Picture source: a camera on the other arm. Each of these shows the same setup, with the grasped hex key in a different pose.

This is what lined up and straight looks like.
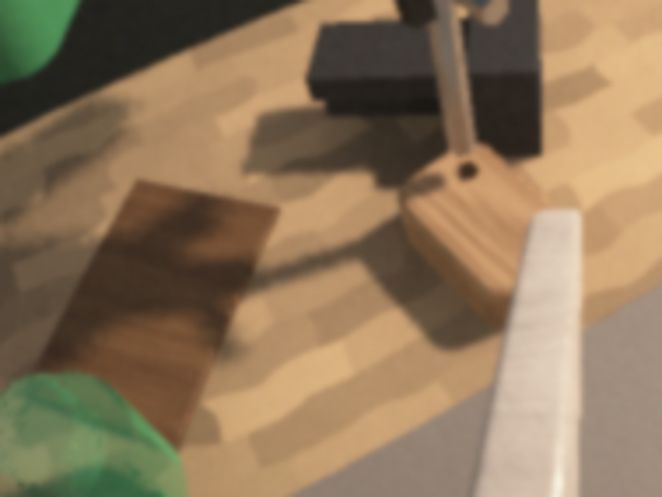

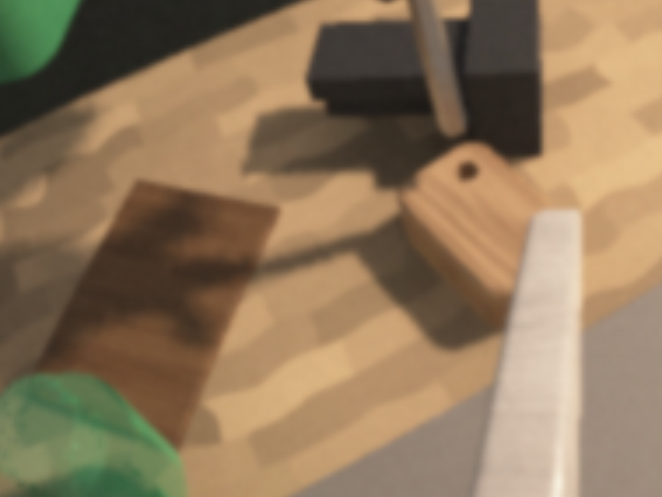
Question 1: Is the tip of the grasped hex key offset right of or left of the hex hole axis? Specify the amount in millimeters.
1.7 mm left
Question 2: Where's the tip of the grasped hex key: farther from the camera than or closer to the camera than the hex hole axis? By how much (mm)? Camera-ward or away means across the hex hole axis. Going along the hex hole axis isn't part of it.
2.8 mm farther
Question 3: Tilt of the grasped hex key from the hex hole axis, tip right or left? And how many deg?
4° right

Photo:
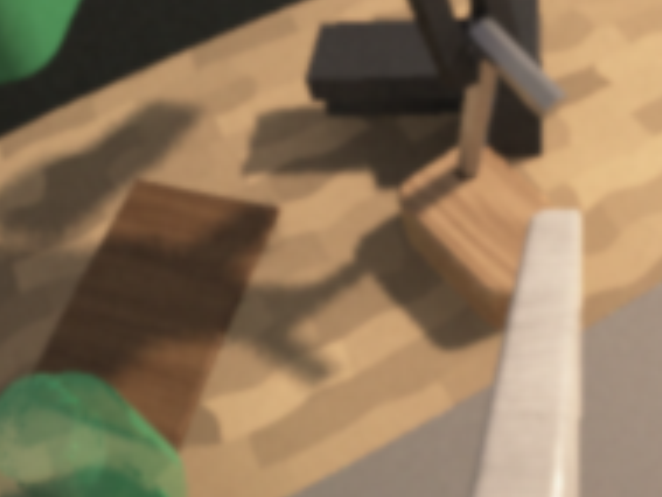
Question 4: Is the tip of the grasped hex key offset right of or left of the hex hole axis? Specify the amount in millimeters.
1.1 mm right
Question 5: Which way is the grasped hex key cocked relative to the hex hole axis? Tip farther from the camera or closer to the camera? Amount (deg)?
15° farther
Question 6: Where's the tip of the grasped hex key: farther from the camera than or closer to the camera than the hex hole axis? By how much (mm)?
0.8 mm farther
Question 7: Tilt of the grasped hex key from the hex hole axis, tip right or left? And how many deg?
8° left

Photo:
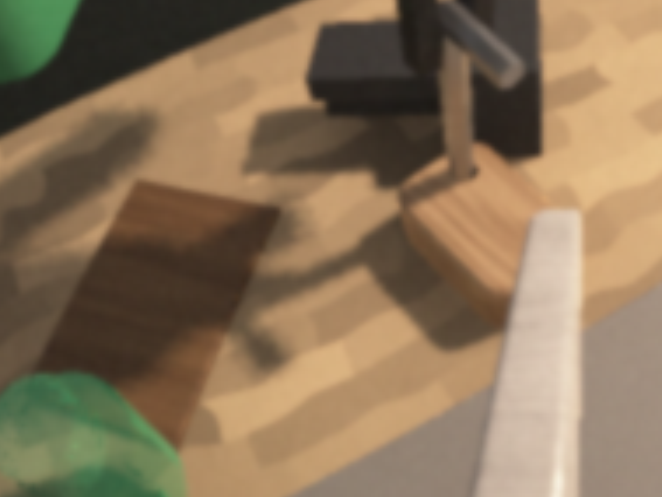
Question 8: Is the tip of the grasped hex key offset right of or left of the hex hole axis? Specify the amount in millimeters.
1.7 mm left
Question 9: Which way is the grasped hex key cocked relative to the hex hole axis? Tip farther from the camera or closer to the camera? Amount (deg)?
7° farther
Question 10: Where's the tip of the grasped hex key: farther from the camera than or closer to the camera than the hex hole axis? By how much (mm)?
0.4 mm closer
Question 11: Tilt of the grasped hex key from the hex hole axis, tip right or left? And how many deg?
3° left

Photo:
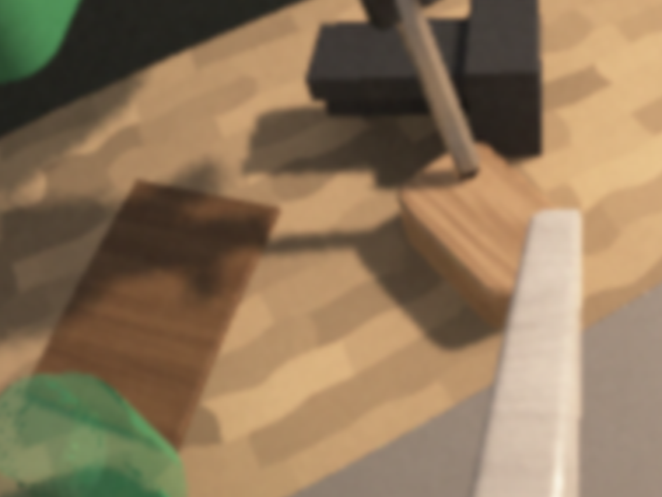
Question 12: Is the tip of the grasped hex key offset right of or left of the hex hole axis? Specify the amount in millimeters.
1.1 mm right
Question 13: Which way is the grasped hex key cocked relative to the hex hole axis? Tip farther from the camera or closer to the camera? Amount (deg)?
17° closer
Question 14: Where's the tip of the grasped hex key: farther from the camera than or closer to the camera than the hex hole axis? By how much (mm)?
1.6 mm closer
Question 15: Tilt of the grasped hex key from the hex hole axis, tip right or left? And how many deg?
11° right

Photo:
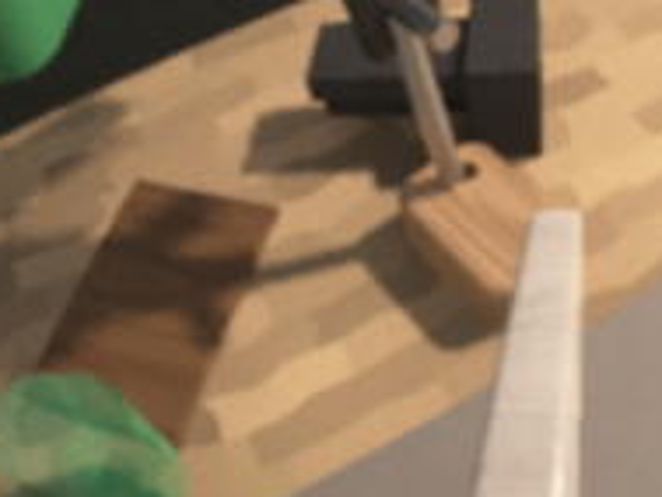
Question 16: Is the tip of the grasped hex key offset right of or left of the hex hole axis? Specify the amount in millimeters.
5.3 mm left
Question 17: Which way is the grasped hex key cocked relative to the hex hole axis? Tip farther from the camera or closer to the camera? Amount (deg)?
4° closer
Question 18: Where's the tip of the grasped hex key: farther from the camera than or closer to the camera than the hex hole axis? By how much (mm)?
3.4 mm closer
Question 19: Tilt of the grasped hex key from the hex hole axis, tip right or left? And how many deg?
6° right

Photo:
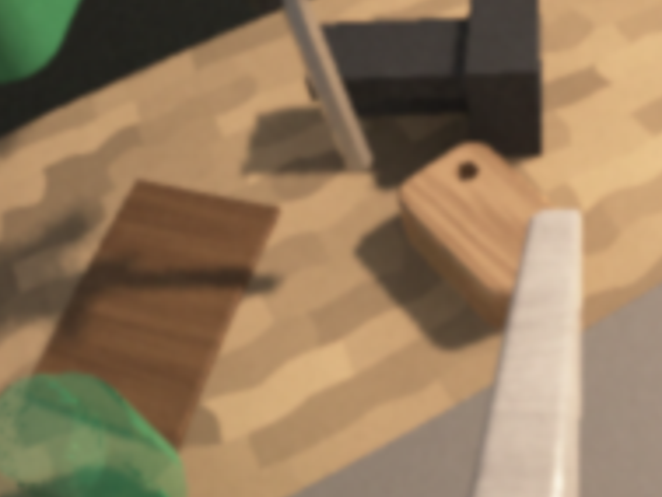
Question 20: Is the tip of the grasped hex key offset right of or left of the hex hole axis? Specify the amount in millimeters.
34.2 mm left
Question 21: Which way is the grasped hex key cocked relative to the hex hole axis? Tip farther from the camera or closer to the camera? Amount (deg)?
19° closer
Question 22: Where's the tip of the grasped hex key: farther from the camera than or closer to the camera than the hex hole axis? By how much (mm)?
6.6 mm closer
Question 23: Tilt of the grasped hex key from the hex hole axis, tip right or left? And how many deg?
8° right

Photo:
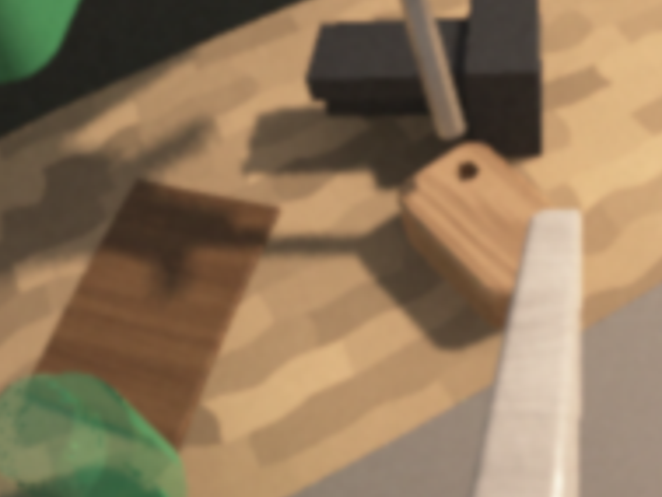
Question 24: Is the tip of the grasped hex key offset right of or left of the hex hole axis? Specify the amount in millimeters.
2.7 mm left
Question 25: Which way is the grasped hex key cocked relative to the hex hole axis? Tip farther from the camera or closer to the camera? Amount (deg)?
20° closer
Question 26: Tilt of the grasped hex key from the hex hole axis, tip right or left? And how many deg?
6° right
